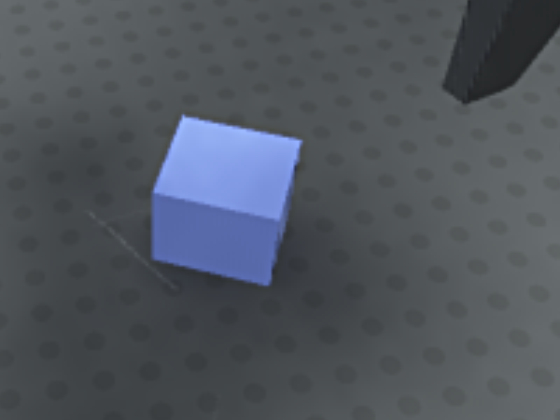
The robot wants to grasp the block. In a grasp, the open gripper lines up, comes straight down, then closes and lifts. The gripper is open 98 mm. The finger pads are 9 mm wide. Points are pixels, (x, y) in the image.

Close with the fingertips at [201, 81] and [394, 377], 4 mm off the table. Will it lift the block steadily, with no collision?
No
